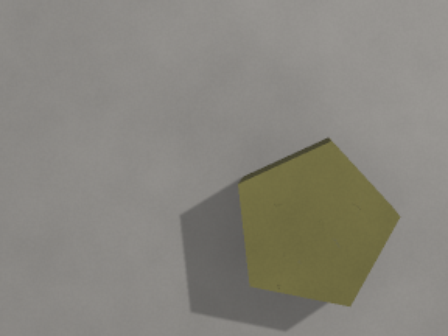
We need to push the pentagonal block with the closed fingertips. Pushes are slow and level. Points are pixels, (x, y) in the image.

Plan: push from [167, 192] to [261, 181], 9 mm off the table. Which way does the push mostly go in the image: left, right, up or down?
right

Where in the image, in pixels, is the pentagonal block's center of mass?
[313, 221]

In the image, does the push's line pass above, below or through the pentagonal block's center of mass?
Above it

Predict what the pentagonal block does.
It slides, and turns clockwise by about 15° (seen from above).
